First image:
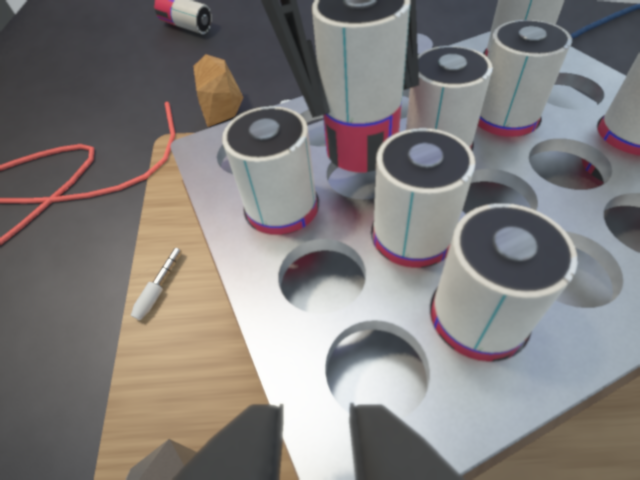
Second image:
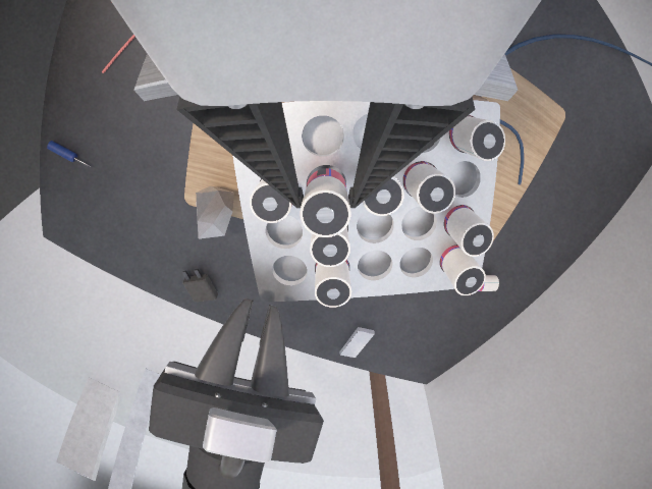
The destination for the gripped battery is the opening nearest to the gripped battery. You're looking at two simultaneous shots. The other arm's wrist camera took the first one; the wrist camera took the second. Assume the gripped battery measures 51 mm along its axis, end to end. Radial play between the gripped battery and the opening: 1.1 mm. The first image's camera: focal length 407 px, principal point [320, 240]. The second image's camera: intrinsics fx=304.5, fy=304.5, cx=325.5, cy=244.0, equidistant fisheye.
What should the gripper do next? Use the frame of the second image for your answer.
Move the gripped battery 1.1 mm further from the camera. Then push it straight in.
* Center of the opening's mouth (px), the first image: [362, 172]
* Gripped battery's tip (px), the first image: [361, 148]
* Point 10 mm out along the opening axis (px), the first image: [363, 152]
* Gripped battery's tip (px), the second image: [326, 187]
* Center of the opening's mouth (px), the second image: [326, 184]
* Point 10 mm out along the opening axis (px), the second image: [326, 188]
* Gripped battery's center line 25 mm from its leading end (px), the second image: [326, 199]
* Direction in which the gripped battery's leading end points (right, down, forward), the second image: [0.01, -0.45, 0.89]
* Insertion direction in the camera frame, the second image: [0.00, -0.45, 0.89]
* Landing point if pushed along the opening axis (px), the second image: [326, 183]
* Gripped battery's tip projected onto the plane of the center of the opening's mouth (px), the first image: [361, 170]
